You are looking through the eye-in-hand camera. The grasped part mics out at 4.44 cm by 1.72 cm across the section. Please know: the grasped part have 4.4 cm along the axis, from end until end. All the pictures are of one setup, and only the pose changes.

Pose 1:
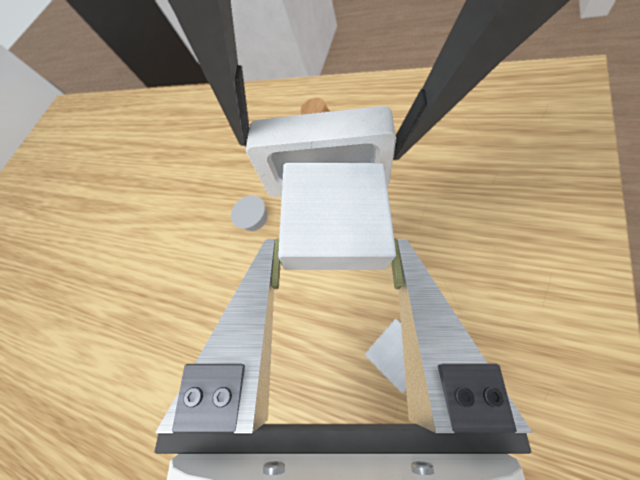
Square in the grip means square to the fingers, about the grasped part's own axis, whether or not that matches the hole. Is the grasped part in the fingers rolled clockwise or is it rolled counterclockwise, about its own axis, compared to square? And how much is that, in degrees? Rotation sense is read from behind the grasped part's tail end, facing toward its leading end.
Clockwise, 1°
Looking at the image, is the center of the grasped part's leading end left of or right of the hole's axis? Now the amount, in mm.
Right, 4.3 mm
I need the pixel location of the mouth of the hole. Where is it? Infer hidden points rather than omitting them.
(324, 166)

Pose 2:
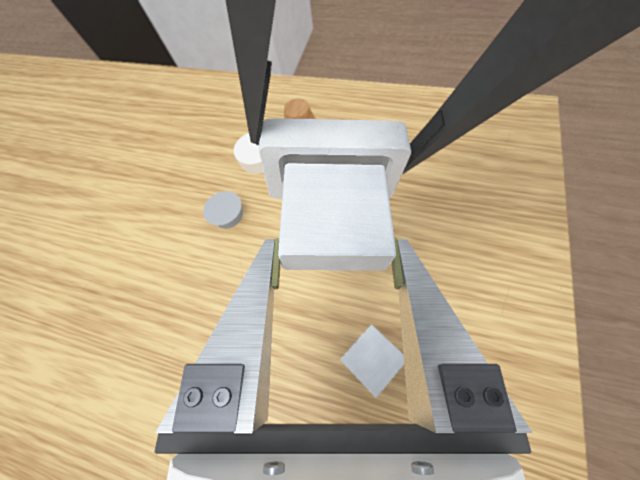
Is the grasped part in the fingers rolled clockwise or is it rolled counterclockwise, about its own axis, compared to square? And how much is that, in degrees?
Clockwise, 1°
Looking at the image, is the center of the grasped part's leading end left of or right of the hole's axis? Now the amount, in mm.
Left, 0.5 mm
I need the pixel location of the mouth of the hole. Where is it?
(334, 173)

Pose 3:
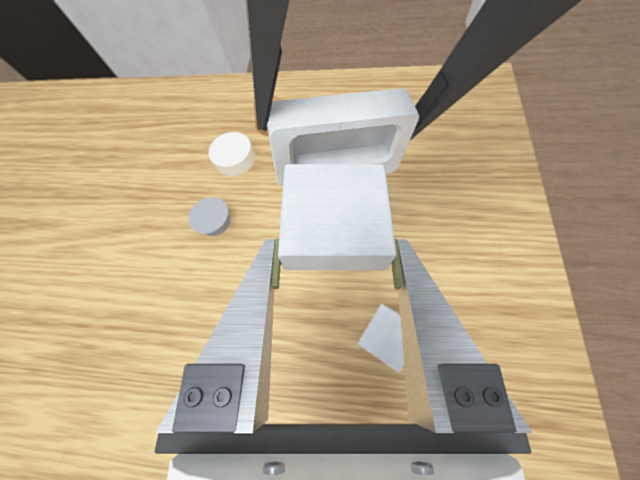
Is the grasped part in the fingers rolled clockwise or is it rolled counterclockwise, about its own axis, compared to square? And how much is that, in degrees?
0°
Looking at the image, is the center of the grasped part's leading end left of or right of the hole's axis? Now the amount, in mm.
Left, 8.1 mm
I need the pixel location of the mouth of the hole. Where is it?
(344, 150)

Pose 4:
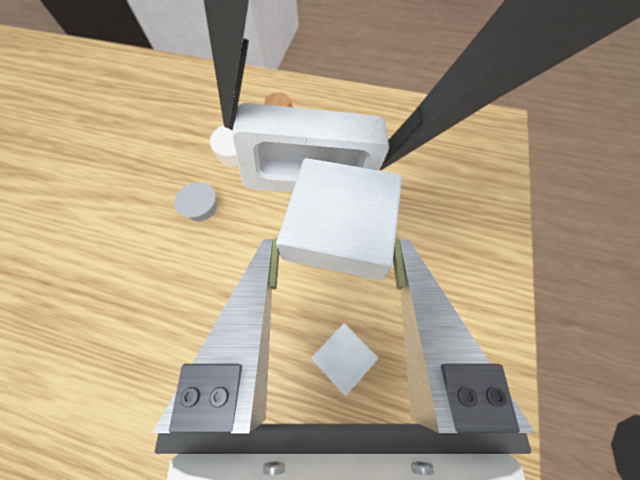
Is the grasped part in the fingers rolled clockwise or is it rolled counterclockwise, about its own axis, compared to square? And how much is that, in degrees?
0°
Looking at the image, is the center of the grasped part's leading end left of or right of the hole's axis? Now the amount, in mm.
Right, 17.8 mm
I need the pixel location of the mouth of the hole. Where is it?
(311, 165)

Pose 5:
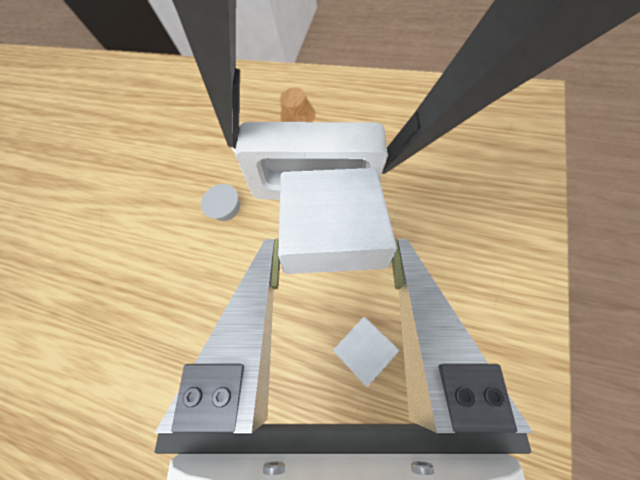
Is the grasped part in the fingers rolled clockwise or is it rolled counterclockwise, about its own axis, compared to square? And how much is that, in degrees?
0°
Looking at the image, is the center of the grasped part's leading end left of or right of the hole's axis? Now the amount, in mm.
Right, 7.2 mm
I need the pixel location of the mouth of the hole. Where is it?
(313, 175)

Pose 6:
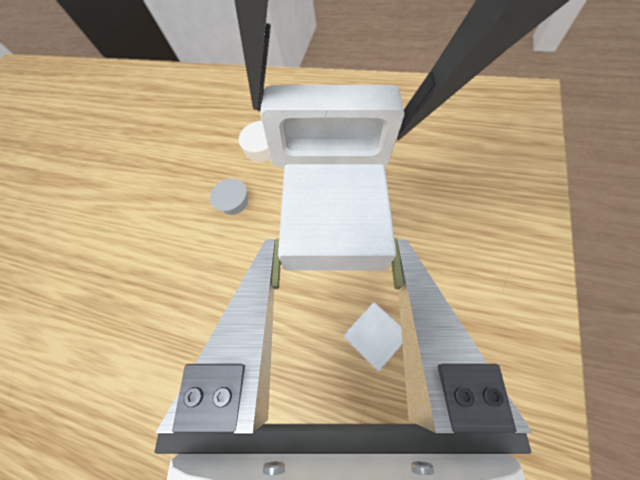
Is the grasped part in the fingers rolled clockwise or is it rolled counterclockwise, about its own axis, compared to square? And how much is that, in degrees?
0°
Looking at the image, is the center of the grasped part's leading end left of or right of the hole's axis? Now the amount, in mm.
0.0 mm
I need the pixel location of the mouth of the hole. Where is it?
(332, 138)

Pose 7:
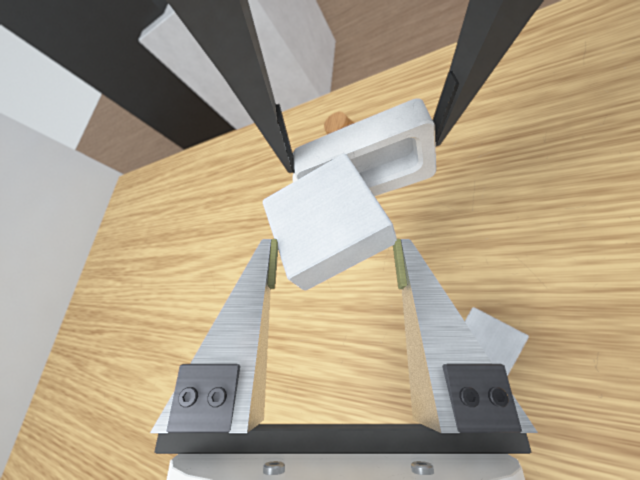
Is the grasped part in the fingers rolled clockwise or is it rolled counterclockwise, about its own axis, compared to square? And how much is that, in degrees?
Counterclockwise, 22°
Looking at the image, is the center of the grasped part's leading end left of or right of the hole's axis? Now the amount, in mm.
Left, 29.9 mm
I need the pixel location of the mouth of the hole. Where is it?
(368, 171)

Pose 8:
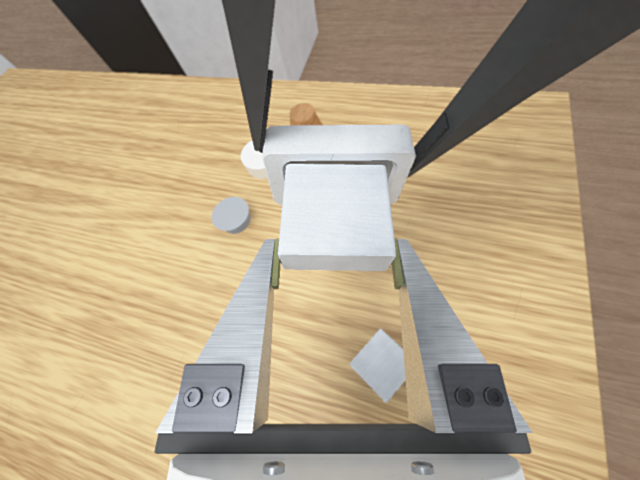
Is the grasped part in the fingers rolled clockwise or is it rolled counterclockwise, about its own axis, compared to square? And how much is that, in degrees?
0°
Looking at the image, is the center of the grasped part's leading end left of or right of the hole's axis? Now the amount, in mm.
Left, 1.7 mm
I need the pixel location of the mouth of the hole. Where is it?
(339, 179)
